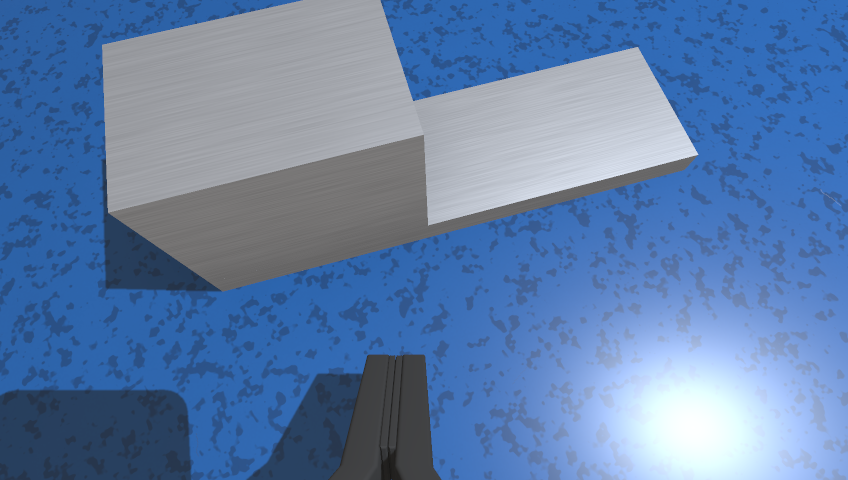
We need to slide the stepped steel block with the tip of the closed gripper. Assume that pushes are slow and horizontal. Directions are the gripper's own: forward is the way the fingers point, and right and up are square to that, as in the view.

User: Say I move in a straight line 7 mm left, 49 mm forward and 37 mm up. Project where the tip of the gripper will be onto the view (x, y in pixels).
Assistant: (379, 160)

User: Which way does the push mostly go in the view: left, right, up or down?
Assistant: up

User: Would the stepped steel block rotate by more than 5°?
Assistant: Yes.

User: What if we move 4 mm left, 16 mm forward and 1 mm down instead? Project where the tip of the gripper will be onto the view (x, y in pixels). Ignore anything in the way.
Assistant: (388, 334)

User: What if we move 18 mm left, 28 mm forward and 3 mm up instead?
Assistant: (343, 295)

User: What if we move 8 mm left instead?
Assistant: (363, 374)

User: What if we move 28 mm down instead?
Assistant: (402, 445)

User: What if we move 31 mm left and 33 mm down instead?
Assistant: (294, 455)
